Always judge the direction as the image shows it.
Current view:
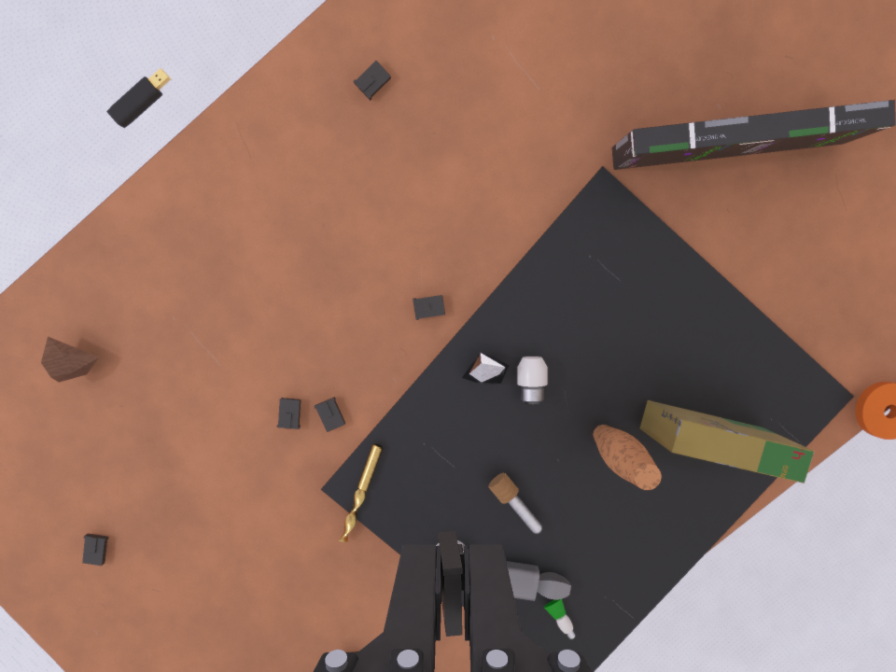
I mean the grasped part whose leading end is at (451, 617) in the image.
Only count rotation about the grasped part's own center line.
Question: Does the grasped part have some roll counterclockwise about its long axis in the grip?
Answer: Yes
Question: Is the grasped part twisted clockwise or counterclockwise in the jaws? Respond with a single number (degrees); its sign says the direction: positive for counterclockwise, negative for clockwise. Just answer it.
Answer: 6
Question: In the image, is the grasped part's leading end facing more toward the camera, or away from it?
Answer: Away
